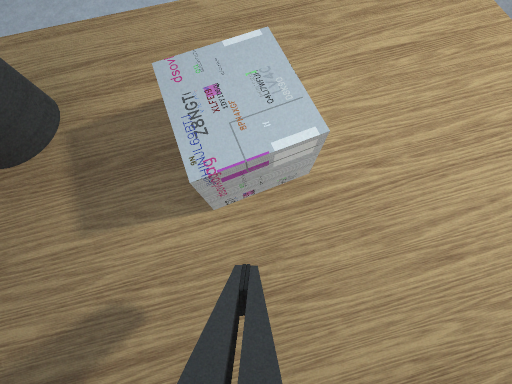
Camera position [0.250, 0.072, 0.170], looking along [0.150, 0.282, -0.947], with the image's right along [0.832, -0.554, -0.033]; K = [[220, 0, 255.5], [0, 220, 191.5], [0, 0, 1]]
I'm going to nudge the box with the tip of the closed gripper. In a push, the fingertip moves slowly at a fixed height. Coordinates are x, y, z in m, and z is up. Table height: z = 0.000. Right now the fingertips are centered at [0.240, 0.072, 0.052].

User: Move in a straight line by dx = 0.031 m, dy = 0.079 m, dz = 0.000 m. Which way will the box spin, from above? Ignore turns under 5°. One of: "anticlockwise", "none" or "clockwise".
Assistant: clockwise
